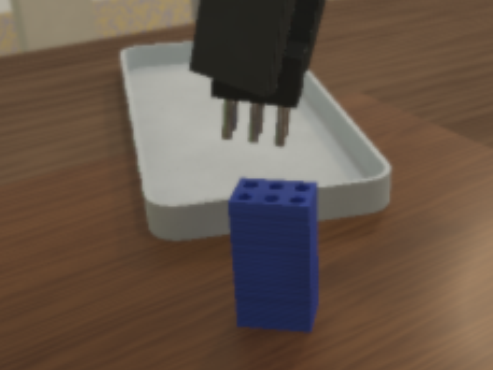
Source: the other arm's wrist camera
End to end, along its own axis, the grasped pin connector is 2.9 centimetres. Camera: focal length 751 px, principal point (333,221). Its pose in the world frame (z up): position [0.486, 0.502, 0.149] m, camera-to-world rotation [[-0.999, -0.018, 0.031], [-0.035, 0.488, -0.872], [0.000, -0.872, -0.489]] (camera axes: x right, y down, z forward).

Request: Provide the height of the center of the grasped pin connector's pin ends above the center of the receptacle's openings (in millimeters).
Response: 13 mm
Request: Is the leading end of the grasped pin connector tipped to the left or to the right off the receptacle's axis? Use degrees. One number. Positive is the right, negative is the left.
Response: -7
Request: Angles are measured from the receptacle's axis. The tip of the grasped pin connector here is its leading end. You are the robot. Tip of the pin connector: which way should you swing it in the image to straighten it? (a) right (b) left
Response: a
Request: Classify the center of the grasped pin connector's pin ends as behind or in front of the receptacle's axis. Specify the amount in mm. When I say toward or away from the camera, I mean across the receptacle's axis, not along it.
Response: Behind, 12 mm
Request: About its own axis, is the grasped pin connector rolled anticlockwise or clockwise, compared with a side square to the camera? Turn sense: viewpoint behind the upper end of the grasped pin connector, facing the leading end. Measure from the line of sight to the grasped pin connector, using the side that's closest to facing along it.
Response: Clockwise
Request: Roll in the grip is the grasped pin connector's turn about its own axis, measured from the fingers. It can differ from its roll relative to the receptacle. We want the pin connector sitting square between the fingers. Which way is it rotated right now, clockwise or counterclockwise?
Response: Right now it's rotated counterclockwise, by 13°.
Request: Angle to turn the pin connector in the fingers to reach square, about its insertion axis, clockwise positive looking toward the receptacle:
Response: +13°
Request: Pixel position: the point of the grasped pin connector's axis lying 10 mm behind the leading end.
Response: (257,105)
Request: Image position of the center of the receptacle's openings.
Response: (273,191)
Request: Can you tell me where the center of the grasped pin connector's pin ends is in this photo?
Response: (255,136)
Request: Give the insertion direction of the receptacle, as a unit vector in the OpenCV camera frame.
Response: [0.00, 0.87, 0.49]
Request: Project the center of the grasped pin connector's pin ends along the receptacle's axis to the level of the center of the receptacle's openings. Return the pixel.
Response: (257,175)
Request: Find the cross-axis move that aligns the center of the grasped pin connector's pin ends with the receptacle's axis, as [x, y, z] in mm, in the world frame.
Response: [-6.3, 11.0, 0.0]
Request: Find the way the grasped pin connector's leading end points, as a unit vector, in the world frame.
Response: [0.11, 0.03, -0.99]
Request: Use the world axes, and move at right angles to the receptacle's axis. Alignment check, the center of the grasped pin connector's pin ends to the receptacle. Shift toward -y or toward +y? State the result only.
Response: +y
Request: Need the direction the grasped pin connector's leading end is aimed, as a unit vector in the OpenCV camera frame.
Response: [-0.11, 0.88, 0.46]
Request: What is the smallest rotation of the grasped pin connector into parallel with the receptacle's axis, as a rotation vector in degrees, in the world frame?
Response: [-2, 6, 0]
